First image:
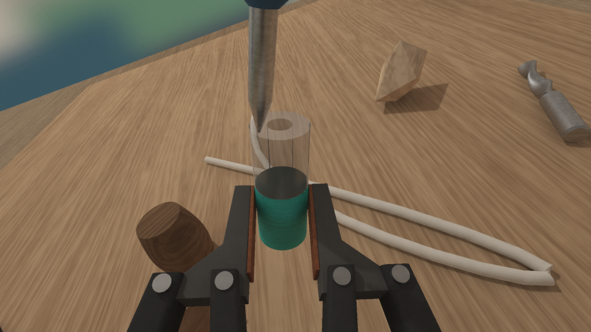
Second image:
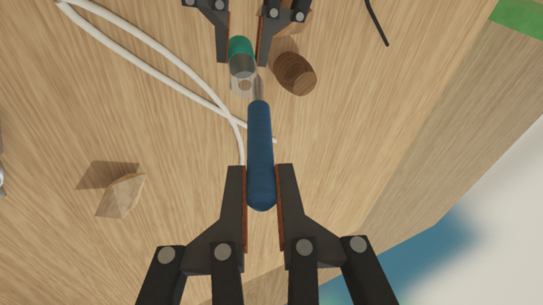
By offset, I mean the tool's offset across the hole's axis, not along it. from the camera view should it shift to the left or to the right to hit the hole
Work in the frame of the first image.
to the right
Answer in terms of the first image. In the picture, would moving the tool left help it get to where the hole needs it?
No
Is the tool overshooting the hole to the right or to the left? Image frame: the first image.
left
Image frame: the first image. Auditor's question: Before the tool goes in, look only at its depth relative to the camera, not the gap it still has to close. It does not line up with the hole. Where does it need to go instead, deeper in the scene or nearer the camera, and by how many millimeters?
Deeper in the scene, 9 mm
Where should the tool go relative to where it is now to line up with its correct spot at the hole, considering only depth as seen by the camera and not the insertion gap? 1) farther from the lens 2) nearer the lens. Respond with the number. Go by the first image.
1
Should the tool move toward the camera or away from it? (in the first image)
away
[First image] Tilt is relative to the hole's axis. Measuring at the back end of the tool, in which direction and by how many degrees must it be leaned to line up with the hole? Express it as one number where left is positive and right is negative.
+6°
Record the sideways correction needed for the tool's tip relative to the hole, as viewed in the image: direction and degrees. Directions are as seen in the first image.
Right, 6°
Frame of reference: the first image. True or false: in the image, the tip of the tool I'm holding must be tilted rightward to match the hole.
True
